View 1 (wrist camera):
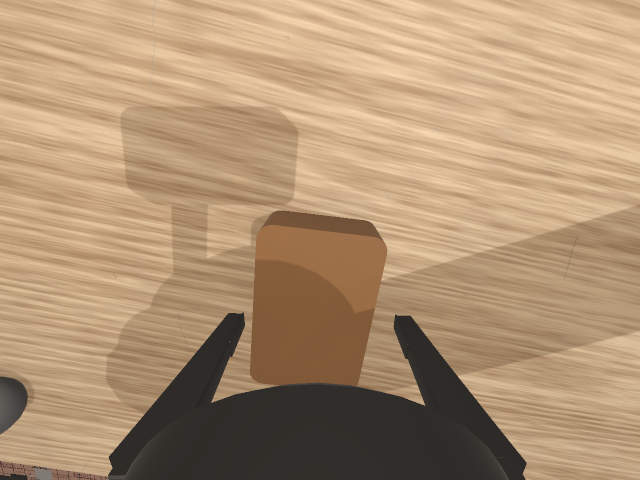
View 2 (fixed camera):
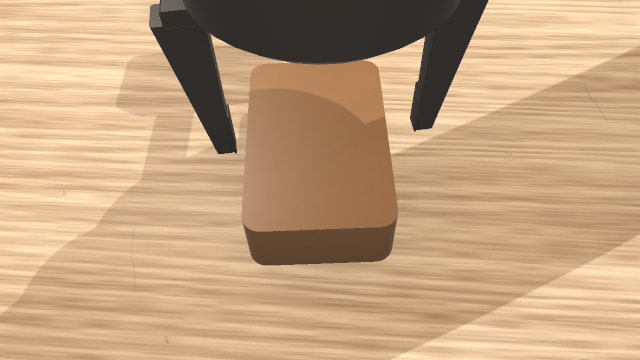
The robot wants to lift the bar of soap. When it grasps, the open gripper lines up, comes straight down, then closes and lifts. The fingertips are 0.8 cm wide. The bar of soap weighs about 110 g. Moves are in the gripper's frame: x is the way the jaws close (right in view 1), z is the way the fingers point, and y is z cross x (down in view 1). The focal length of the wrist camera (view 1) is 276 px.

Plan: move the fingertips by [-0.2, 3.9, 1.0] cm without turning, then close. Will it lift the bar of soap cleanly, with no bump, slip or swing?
Yes
